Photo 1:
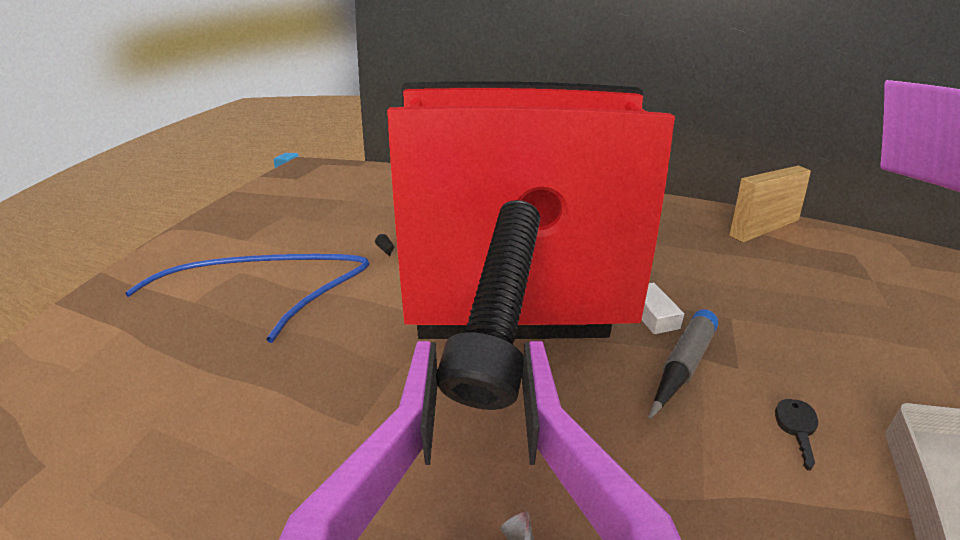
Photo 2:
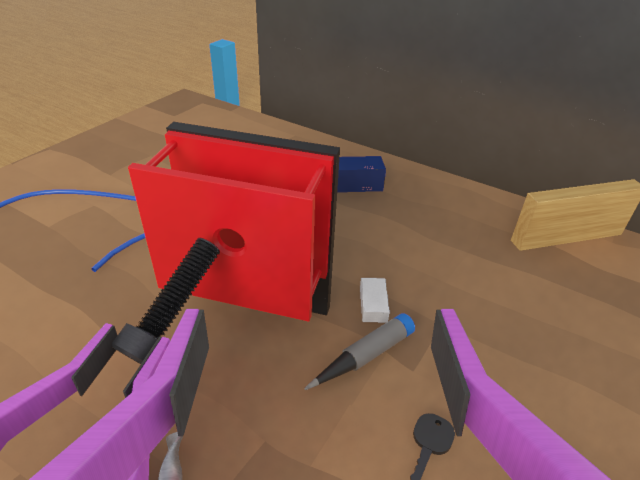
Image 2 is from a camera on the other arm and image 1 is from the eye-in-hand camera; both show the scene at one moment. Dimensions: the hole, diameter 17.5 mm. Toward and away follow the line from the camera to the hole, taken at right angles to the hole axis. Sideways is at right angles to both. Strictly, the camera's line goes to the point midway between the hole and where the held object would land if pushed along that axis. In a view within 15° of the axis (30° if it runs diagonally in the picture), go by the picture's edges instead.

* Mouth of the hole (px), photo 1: (540, 212)
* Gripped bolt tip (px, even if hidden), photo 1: (520, 214)
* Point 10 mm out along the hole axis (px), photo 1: (543, 222)
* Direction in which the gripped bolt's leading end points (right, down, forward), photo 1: [0.22, -0.77, 0.59]
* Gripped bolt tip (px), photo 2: (209, 245)
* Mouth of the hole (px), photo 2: (229, 242)
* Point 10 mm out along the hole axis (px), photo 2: (222, 253)
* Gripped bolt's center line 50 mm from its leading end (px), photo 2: (157, 319)
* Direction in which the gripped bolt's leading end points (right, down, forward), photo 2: [0.46, -0.79, 0.40]
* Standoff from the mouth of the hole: 8.5 mm
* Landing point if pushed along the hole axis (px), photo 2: (215, 236)
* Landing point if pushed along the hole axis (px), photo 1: (518, 205)
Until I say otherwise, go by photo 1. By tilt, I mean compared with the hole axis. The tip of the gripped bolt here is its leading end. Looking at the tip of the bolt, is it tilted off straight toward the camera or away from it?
Toward
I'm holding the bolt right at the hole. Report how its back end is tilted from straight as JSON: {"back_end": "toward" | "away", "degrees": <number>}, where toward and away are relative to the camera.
{"back_end": "away", "degrees": 19}
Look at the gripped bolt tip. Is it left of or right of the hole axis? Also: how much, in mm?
Left, 7.9 mm
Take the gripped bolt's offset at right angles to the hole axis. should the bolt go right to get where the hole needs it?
yes
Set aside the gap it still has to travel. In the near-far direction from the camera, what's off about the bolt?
It's too near the camera.
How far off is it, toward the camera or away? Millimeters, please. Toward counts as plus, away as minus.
+4.8 mm
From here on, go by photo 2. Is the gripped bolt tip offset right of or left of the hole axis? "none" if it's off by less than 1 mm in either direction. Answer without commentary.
Left
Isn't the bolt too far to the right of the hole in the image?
No
